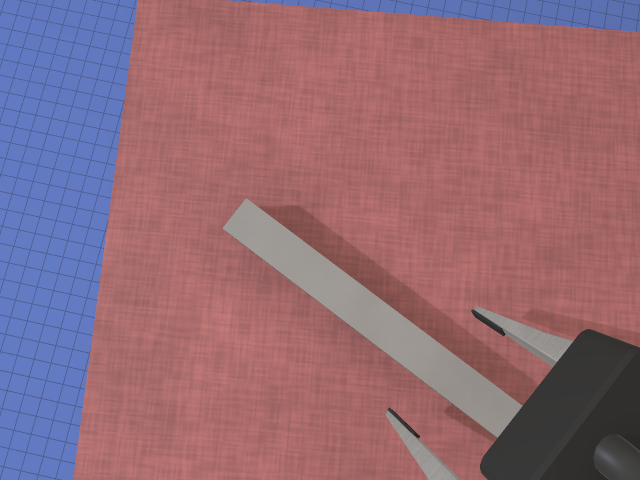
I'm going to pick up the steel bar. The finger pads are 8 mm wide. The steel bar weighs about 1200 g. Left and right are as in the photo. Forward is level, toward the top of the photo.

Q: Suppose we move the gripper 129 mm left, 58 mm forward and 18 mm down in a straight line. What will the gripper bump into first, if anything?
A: The steel bar
